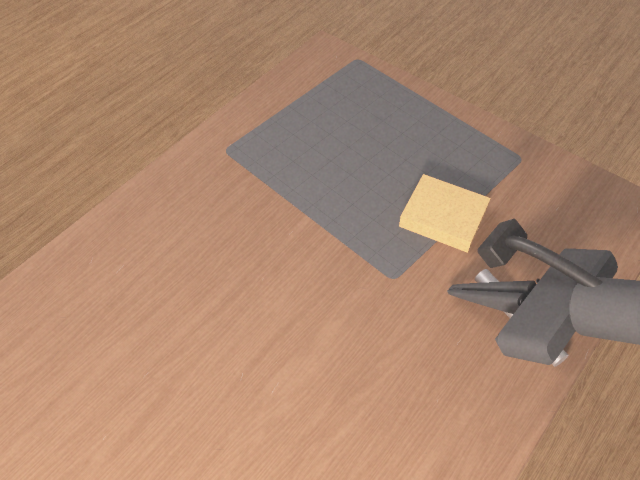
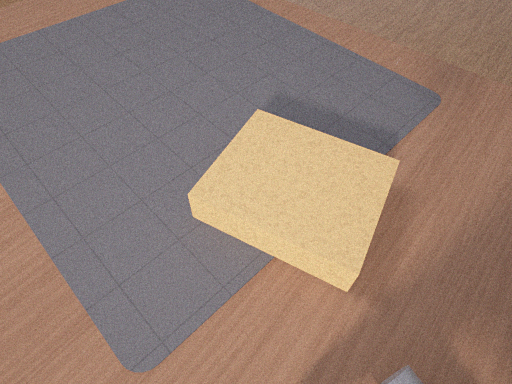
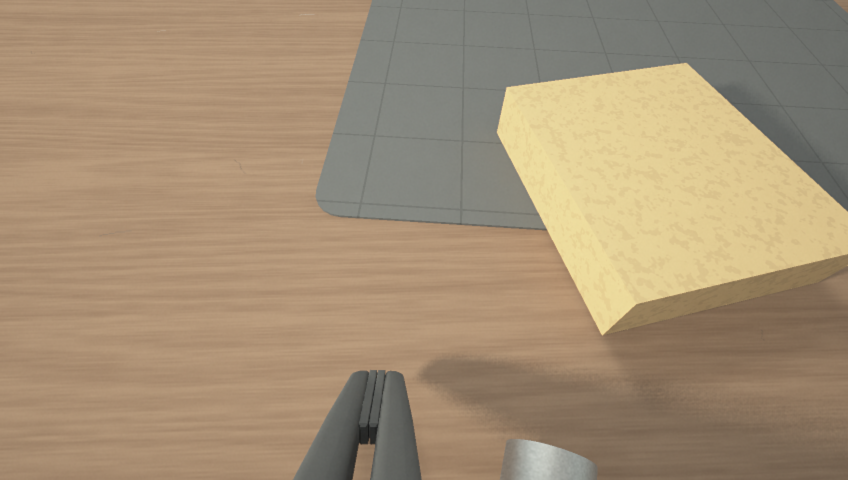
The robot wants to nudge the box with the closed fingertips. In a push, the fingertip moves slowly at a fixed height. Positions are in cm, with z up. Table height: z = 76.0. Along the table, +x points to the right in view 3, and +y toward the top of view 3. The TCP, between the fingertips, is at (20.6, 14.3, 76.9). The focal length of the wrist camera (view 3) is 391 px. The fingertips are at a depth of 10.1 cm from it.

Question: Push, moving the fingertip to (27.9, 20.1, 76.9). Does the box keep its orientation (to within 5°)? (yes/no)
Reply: yes
